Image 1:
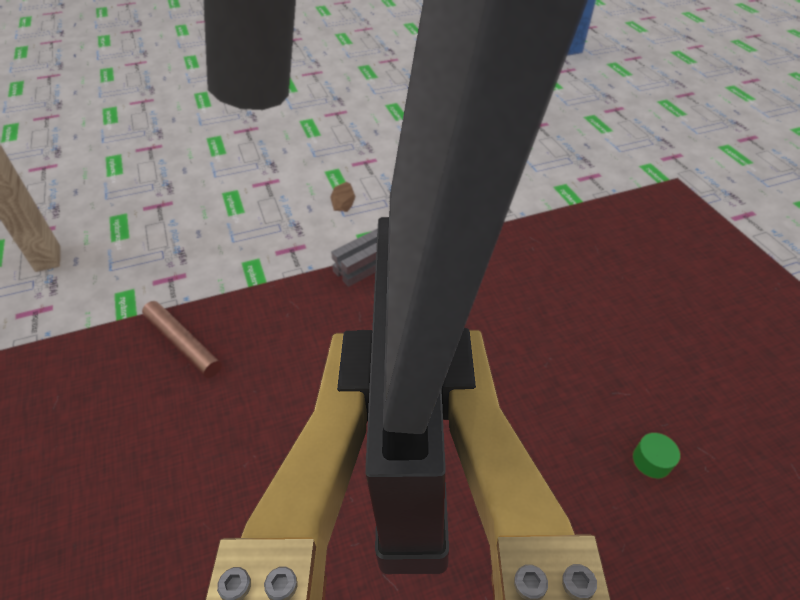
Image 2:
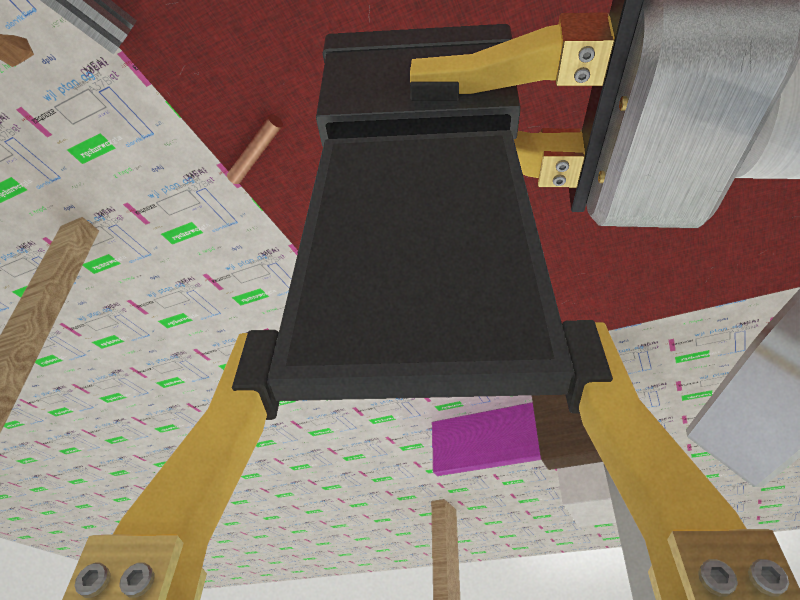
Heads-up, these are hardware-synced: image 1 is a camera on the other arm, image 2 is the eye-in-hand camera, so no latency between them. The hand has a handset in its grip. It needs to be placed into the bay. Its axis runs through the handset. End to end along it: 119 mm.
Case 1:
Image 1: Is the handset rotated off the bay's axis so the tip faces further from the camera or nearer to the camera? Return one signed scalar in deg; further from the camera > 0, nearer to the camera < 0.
1
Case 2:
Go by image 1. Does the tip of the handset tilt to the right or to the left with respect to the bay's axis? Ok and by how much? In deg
11° left
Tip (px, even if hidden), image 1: (403, 294)
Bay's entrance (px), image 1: (405, 320)
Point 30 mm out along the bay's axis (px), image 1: (399, 224)
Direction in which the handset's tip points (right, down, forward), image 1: [-0.15, 0.66, 0.74]
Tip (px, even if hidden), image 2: (417, 143)
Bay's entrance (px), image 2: (417, 128)
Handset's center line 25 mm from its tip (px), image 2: (417, 177)
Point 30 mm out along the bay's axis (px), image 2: (417, 181)
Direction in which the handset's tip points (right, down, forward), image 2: [0.02, -0.69, 0.72]
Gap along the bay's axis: 8.9 mm
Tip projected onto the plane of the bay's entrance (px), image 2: (417, 128)
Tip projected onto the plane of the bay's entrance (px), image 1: (405, 319)
